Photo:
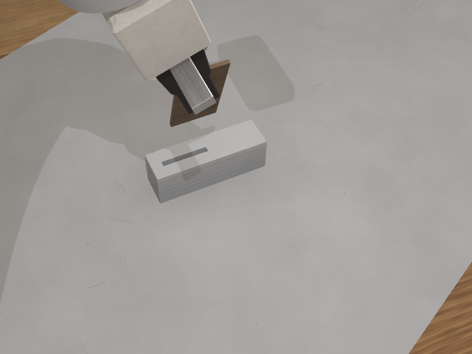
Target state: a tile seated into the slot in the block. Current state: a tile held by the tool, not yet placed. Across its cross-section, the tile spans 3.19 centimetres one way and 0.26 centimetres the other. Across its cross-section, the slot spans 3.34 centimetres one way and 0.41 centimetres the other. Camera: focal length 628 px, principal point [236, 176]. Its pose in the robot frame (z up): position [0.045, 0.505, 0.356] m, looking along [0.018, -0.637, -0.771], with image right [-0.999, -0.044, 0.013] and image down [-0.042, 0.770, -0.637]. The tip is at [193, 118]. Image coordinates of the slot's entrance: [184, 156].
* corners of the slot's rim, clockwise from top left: [161, 162], [205, 146], [208, 150], [163, 166]
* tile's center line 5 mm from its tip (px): [193, 114]
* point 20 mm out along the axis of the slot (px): [183, 136]
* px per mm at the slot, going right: 1.4
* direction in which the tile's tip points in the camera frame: [-0.16, 0.35, 0.92]
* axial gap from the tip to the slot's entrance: 35.4 mm
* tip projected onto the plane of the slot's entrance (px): [195, 154]
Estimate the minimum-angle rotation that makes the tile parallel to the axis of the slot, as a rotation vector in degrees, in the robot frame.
[18, 9, 0]
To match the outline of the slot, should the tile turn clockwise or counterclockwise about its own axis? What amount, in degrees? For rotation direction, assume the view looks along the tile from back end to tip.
0.0°
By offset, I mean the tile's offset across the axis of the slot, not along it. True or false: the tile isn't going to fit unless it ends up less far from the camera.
True
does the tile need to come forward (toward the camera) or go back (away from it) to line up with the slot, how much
forward, 1.5 mm
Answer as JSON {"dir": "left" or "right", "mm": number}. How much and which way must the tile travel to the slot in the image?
{"dir": "left", "mm": 7.1}
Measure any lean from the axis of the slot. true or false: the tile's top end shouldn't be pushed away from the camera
false
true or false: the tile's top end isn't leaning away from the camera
true
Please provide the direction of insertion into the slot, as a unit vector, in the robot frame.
[0.00, 0.00, -1.00]
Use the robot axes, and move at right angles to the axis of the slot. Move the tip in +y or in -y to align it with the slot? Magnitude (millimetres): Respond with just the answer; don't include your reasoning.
+y, 2.5 mm
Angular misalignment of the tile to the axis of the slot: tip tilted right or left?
left
